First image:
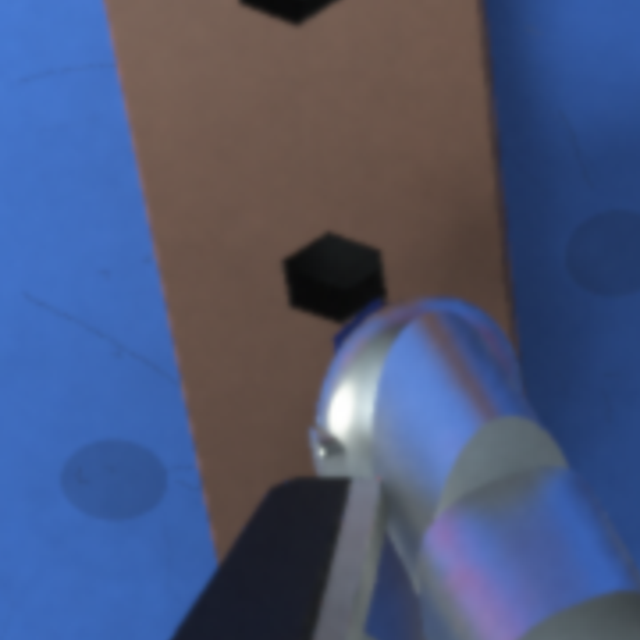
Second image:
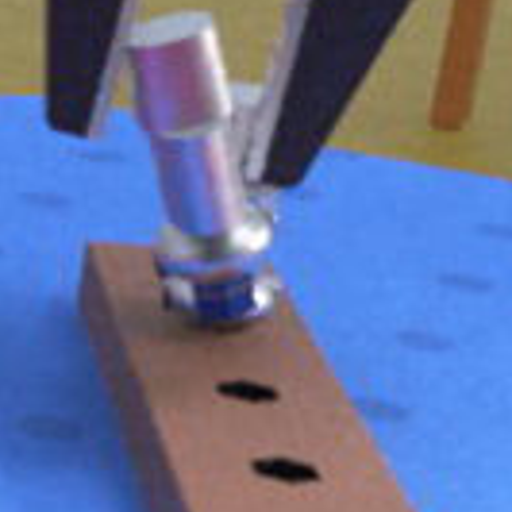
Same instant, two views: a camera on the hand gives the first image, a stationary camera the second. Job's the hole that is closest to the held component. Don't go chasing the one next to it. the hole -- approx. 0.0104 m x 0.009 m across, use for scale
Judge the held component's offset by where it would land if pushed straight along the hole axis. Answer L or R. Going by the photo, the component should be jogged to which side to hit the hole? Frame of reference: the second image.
R

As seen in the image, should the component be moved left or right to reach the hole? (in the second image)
Right

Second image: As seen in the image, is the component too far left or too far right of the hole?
Too far left

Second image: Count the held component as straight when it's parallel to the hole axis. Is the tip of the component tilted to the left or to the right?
The tip is tilted to the right.

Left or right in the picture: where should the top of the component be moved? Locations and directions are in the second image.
Right

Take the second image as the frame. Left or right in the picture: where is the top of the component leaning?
Left

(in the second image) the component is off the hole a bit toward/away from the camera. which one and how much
toward, 2.3 mm
